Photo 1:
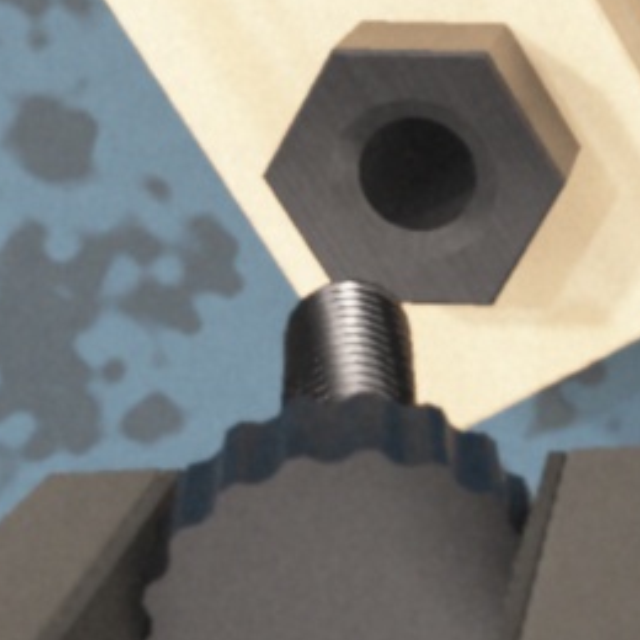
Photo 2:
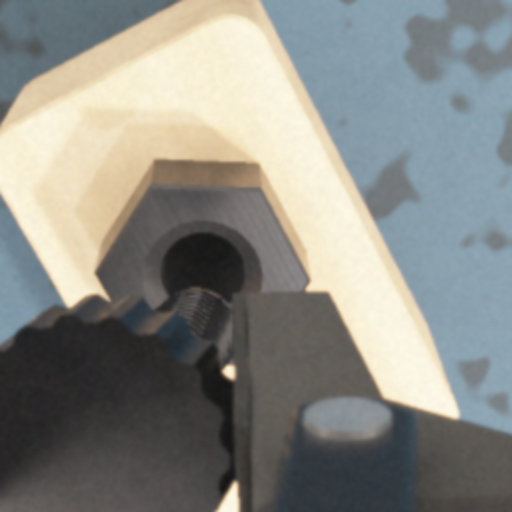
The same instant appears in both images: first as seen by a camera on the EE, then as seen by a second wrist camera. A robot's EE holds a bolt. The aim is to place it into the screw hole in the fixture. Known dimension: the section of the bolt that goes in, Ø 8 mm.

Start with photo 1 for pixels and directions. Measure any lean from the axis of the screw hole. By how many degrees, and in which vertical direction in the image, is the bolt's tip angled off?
5° up
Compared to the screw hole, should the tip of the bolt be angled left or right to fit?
Right.
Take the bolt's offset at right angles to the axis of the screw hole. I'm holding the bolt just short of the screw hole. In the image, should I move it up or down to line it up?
up
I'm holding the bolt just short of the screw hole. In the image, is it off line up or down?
down
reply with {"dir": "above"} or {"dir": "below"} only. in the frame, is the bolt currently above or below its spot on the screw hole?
{"dir": "below"}
